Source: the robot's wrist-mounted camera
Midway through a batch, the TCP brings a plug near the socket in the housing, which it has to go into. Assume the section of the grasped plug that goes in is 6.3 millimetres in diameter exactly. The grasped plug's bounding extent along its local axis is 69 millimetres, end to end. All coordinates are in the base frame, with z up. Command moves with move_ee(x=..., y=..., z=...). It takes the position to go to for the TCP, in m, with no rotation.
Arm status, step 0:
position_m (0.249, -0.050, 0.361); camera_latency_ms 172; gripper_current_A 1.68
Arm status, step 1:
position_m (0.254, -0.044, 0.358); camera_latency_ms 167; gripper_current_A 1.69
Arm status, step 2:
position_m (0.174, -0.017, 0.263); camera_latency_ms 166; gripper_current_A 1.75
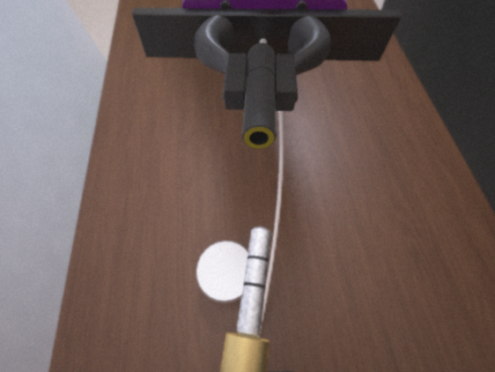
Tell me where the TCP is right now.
(0.174, -0.017, 0.263)
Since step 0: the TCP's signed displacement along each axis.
(-0.075, 0.033, -0.098)
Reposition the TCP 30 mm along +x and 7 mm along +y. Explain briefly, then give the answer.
Now at (0.174, -0.017, 0.263)
Move by (0.030, 0.007, 0.000)
x: 0.174 + 0.030 = 0.204
y: -0.017 + 0.007 = -0.010
z: 0.263 + 0.000 = 0.263
=> move_ee(x=0.204, y=-0.010, z=0.263)
